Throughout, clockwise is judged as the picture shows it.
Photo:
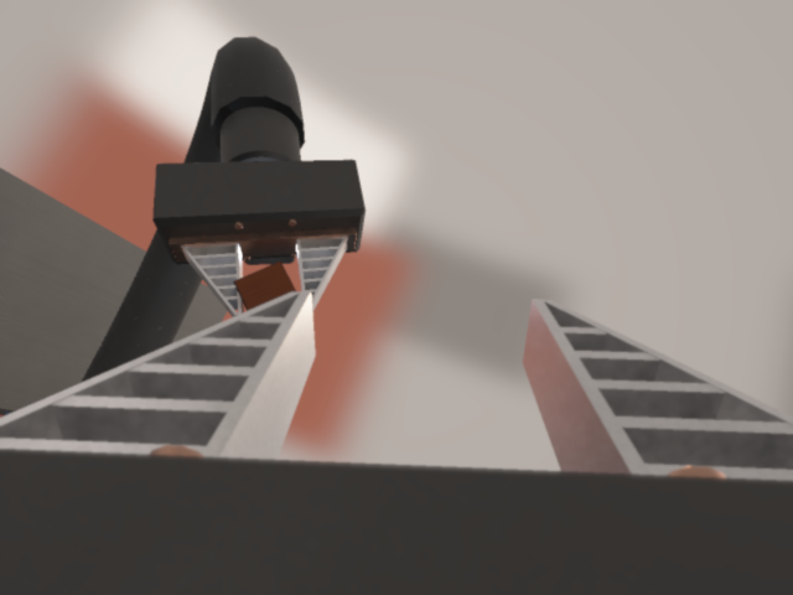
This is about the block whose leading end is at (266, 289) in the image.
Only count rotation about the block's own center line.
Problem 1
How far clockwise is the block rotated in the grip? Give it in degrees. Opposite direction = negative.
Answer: -18.8
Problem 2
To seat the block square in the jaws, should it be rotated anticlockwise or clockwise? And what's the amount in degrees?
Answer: Clockwise, 18.8°
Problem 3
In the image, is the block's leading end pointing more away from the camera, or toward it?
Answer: Toward
